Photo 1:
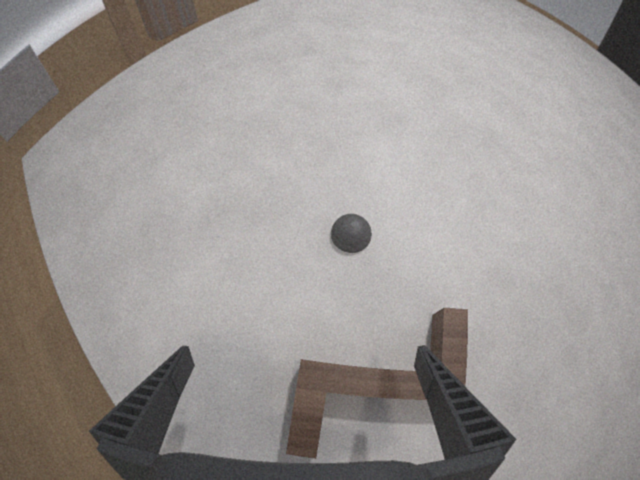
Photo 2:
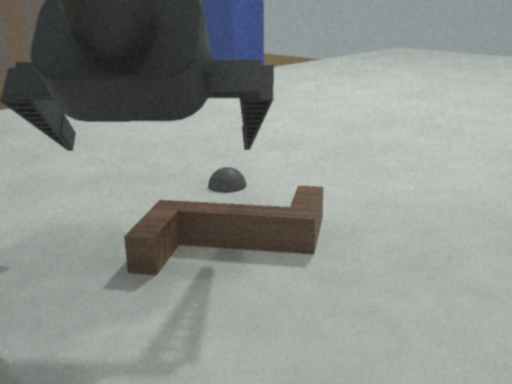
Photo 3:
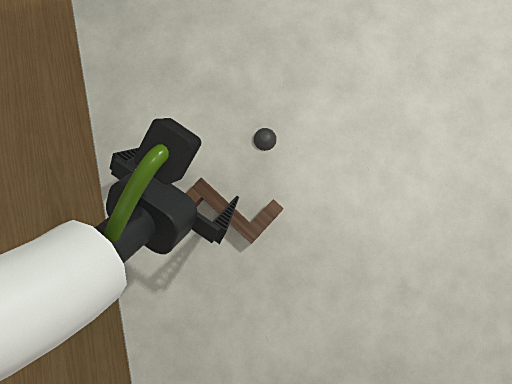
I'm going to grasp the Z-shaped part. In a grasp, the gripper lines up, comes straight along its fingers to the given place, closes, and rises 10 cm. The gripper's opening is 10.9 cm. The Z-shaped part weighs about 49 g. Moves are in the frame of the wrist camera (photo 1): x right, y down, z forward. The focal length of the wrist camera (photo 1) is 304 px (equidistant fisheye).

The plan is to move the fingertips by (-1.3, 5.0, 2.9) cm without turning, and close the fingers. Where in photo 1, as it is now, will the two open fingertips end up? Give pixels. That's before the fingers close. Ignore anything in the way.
(199, 408) and (372, 413)

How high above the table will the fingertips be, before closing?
1.7 cm

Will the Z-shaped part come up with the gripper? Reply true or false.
true

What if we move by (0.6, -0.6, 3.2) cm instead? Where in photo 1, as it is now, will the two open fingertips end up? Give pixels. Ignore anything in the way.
(221, 327) and (409, 325)

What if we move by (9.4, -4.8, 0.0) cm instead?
(388, 259) and (565, 252)

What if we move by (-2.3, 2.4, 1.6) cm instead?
(171, 378) and (361, 386)

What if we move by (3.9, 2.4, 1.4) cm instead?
(274, 391) and (467, 378)

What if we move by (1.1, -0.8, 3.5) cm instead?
(230, 323) and (416, 320)

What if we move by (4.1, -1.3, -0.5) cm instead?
(270, 339) and (496, 326)
